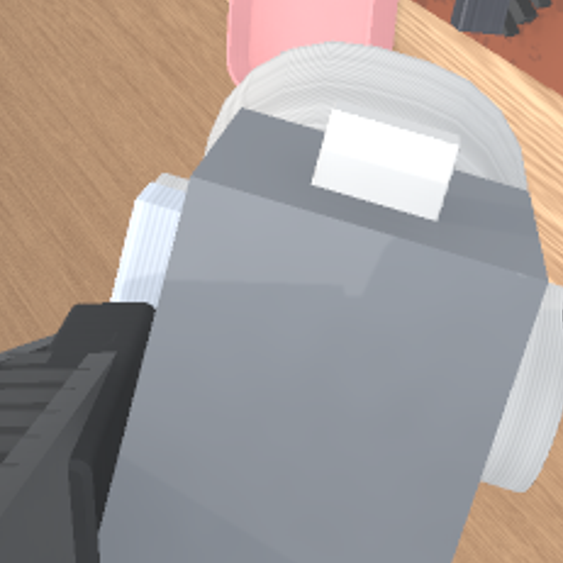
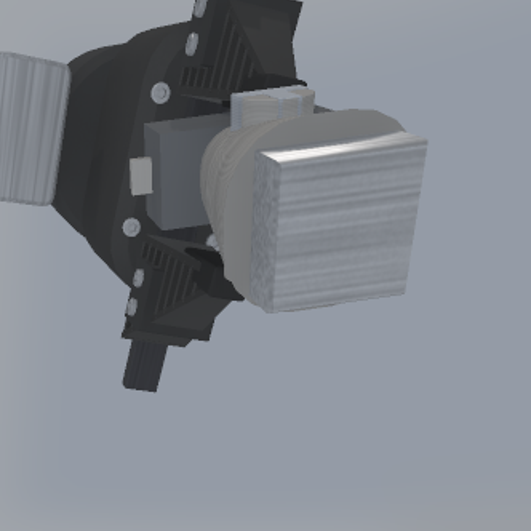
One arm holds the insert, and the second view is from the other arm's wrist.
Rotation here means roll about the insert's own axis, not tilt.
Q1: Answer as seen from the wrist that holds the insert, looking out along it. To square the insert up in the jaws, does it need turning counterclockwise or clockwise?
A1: counterclockwise

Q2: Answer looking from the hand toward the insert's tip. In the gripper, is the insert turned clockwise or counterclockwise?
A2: clockwise

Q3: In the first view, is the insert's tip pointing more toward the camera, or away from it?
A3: away
